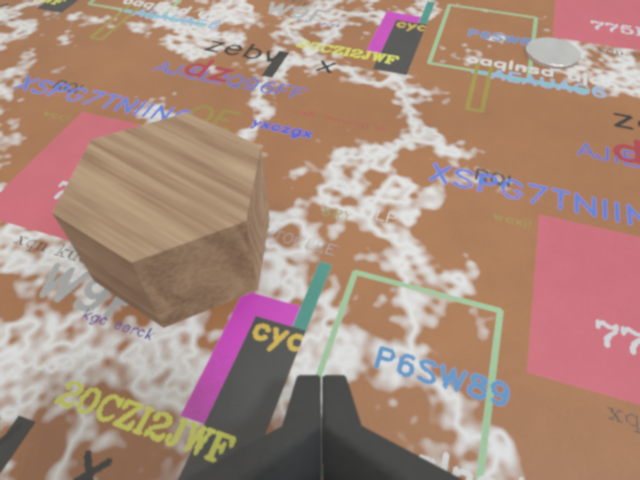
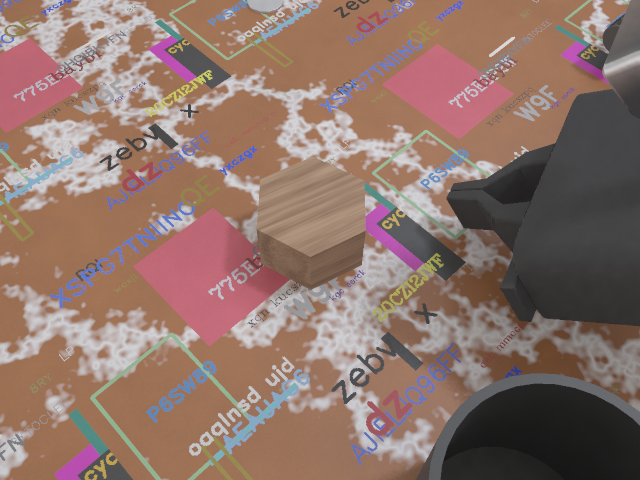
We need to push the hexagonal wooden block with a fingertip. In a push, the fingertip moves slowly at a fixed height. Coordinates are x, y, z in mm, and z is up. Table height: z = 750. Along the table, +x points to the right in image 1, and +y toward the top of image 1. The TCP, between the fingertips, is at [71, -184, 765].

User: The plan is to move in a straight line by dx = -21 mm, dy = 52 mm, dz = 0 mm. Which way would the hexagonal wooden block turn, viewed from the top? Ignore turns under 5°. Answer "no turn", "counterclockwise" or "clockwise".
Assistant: counterclockwise

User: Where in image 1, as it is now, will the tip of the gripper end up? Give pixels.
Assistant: [246, 239]

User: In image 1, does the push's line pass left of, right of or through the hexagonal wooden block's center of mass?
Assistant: Right of it
